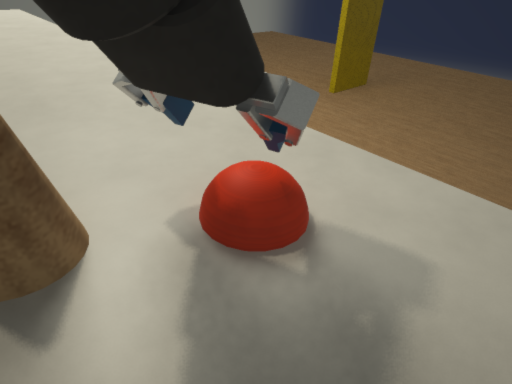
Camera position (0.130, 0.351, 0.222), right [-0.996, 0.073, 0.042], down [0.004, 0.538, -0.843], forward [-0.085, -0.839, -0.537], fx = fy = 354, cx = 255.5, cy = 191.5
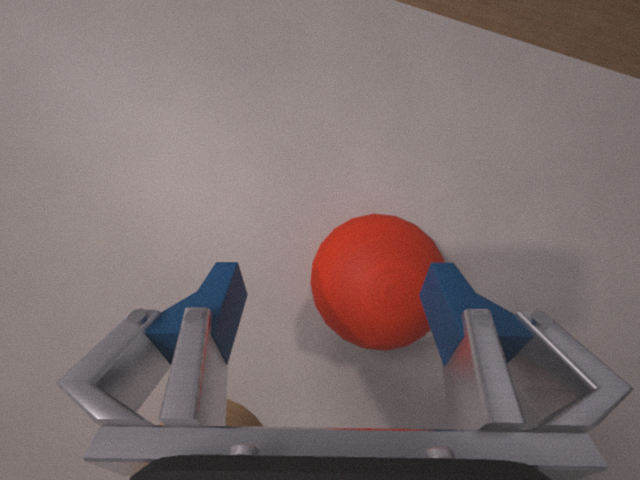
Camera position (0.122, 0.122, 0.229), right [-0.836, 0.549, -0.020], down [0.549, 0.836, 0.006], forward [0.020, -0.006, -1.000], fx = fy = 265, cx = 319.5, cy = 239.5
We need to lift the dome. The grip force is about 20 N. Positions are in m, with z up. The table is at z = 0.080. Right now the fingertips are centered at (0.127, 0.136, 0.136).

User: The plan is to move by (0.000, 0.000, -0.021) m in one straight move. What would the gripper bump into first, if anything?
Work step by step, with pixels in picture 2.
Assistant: Path of the gripper's tip: (333, 279) to (331, 272)
Height above the table: 0.056 m to 0.034 m
After 0.014 m, a finger hits the dome at (408, 288).
Answer: The dome
